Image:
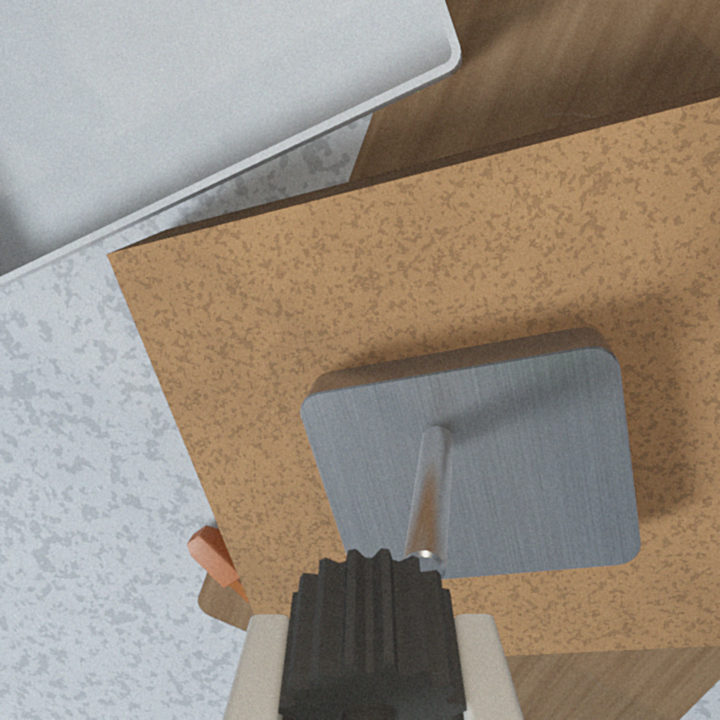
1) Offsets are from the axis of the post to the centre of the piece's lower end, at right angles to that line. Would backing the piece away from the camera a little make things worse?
No

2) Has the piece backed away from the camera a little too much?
No

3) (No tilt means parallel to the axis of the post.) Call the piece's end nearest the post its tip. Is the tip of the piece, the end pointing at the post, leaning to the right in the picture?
No

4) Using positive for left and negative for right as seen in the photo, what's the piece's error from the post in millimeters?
+10.1 mm

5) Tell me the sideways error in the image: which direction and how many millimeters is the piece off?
Left, 10.1 mm

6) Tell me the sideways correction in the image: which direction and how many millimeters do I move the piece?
Right, 10.1 mm

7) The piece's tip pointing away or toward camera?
toward

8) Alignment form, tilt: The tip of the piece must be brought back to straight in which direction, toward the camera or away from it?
The tip must be brought back 7° away from the camera.
